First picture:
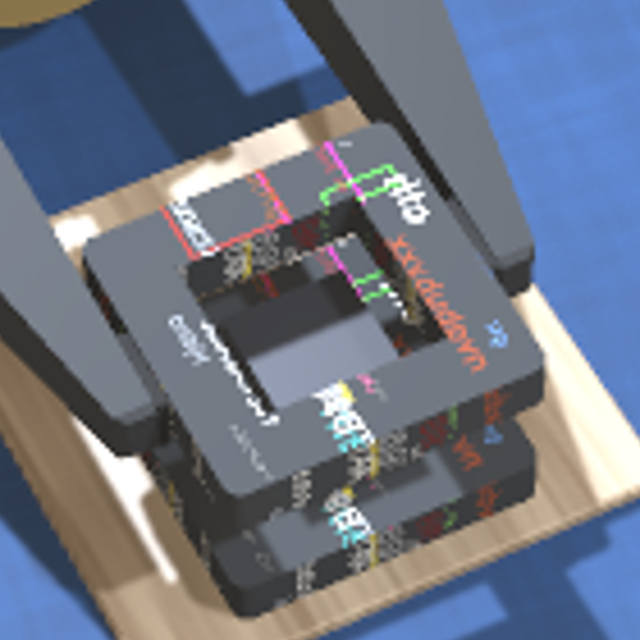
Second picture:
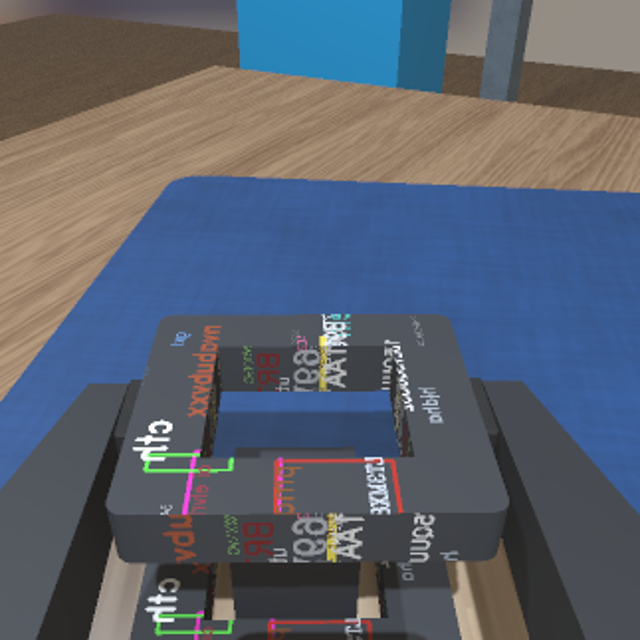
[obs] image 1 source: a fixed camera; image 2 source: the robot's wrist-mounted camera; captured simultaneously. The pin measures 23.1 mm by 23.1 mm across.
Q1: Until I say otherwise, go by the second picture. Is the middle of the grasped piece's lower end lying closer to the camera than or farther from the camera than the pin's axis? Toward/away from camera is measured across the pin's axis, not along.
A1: Farther
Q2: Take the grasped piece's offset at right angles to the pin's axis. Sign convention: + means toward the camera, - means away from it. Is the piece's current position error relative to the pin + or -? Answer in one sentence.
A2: The error is -.
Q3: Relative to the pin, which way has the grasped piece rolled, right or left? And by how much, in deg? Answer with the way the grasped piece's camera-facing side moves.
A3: 0°
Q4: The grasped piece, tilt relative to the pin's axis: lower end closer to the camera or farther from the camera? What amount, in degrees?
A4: 0°
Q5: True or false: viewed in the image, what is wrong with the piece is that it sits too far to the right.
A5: True
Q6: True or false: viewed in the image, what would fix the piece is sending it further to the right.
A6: False
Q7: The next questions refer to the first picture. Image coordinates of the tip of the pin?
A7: [313, 342]
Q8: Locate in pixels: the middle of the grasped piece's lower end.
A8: [312, 340]
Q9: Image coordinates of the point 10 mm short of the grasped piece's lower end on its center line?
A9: [311, 303]
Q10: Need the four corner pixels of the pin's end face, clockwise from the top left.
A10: [220, 319], [342, 269], [406, 366], [282, 418]
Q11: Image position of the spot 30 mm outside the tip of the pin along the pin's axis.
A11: [311, 231]
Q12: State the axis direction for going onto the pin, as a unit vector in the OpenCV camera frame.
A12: [0.02, 0.53, 0.85]
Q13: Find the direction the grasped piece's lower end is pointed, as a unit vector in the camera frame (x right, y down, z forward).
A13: [0.02, 0.53, 0.85]
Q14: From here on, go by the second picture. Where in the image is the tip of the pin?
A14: [294, 486]
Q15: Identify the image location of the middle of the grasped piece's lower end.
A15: [306, 443]
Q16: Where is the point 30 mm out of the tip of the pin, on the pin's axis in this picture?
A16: [292, 342]
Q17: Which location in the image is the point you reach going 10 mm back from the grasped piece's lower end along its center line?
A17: [306, 397]
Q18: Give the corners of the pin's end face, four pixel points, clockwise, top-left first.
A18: [235, 447], [354, 446], [362, 531], [226, 532]
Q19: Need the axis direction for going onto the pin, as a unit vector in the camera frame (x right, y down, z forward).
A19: [0.00, 0.77, 0.63]
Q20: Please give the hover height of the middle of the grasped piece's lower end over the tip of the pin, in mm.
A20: 7
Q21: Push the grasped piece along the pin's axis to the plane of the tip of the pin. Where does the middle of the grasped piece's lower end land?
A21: [306, 472]
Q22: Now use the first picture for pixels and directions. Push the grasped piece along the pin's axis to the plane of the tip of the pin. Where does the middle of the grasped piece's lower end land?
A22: [312, 364]
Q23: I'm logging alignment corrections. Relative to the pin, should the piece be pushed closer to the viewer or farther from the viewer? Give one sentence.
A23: It should be pushed farther from the viewer.
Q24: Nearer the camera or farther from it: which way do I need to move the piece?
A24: Farther from it.
